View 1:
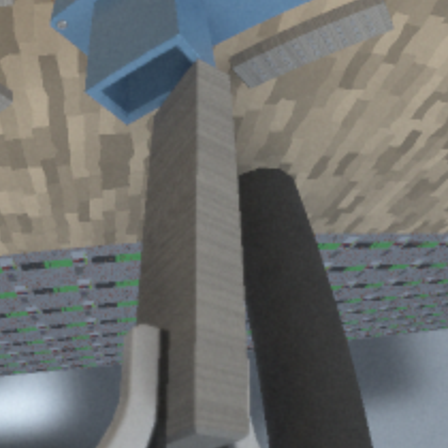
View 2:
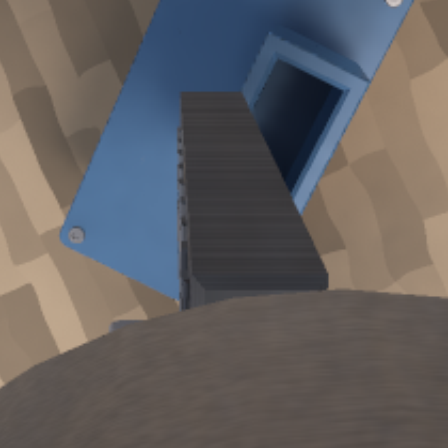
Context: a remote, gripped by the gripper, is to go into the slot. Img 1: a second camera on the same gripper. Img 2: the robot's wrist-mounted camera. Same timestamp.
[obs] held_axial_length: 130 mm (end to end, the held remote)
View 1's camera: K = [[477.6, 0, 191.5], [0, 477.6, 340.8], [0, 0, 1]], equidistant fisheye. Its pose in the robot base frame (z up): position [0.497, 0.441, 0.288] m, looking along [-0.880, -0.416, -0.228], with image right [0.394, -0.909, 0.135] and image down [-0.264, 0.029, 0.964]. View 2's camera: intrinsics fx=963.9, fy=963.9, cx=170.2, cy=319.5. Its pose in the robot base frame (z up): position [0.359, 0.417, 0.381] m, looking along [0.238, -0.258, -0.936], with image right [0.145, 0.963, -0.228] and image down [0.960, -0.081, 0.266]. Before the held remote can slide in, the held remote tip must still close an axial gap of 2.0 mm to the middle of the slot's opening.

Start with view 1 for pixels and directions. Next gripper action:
Tilt the remote's rear end 5° to the right and 7° further from the camera, pivoting on its leading end. Turn it 25° clockwise, as seen from its rear end. Shift the remote 14.4 mm to the left and 5.2 mm nearer to the camera. Then slide it straight in.
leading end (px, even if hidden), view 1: (190, 93)
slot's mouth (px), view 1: (150, 83)
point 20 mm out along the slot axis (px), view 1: (152, 119)
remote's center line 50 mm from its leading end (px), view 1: (188, 186)
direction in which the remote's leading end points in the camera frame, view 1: [0.01, -0.91, 0.42]
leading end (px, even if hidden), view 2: (209, 160)
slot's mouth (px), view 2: (275, 144)
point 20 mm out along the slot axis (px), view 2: (272, 158)
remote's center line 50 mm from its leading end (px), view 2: (220, 217)
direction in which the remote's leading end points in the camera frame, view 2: [0.00, -0.36, 0.93]
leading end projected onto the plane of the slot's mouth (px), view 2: (210, 158)
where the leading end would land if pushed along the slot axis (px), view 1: (189, 90)
